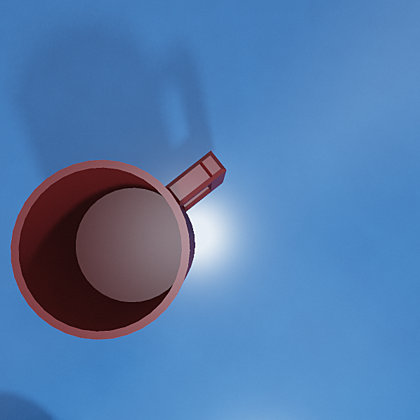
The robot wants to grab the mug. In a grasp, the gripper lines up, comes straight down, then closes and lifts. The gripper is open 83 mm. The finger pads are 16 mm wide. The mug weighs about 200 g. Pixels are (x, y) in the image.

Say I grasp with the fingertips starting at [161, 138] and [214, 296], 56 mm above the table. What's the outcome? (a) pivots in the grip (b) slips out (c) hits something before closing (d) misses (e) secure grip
e
